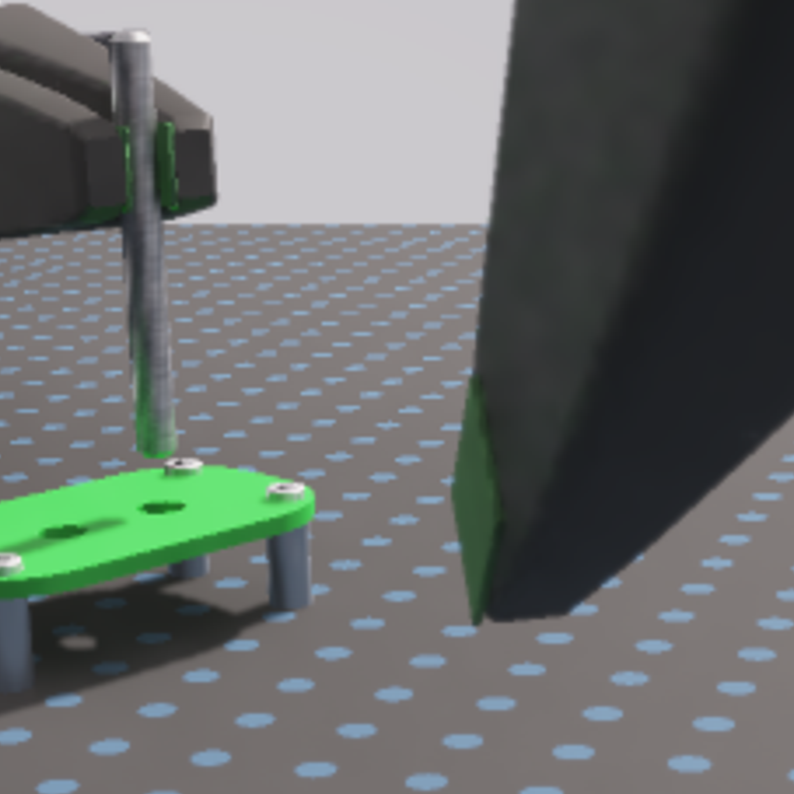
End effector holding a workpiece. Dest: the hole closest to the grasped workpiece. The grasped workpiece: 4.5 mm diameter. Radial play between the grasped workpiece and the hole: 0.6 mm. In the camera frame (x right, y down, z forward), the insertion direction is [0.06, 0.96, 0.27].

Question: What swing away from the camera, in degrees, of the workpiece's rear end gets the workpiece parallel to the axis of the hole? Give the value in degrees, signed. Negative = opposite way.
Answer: 1.6
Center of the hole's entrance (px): (161, 507)
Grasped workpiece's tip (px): (157, 454)
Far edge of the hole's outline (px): (161, 501)
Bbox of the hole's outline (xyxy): [136, 501, 186, 513]
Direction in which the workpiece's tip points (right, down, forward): [0.06, 0.95, 0.30]
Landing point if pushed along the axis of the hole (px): (160, 507)
